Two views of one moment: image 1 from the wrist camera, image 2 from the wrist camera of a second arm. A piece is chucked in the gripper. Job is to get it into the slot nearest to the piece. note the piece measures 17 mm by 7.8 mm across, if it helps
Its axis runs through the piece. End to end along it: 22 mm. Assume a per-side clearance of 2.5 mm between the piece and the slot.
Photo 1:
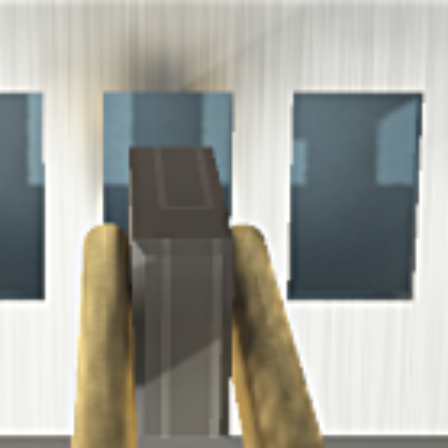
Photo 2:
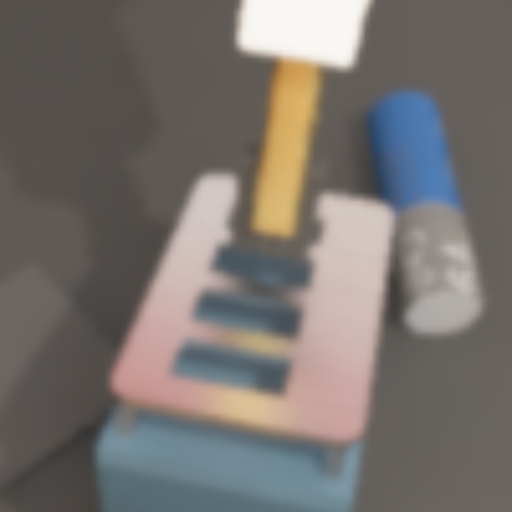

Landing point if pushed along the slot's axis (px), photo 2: (267, 266)
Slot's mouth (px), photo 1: (167, 198)
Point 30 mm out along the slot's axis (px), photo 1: (186, 357)
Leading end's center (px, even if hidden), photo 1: (169, 227)
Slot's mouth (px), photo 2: (262, 265)
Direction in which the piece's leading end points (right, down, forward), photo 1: [0.00, -0.18, 0.98]
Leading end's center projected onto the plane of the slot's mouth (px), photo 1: (167, 208)
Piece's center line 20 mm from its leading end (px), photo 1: (181, 335)

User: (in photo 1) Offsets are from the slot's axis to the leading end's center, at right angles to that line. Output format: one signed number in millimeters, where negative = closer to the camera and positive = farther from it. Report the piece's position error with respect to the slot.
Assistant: 1

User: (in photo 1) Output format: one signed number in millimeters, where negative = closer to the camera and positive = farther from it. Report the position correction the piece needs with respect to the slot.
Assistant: -1
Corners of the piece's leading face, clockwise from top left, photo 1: (138, 152), (201, 152), (199, 300), (137, 300)
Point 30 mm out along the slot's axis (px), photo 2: (281, 138)
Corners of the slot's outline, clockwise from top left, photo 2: (218, 241), (317, 260), (309, 291), (206, 271)
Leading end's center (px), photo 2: (270, 248)

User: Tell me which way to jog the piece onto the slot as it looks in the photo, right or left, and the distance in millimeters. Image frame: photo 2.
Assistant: Left, 1 millimeter

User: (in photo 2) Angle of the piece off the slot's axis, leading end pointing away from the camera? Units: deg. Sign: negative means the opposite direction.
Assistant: 0
